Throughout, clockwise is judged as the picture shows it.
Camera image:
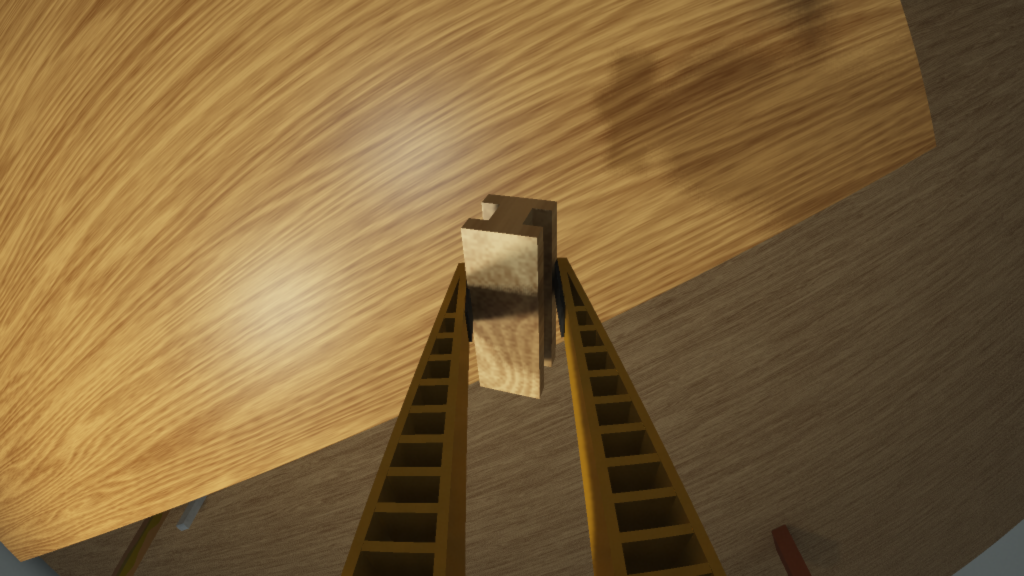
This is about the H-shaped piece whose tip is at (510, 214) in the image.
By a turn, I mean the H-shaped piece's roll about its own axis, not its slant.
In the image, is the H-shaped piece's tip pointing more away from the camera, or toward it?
Toward

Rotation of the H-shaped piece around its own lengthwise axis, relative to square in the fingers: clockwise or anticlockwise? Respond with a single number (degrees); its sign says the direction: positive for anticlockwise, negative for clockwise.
-20
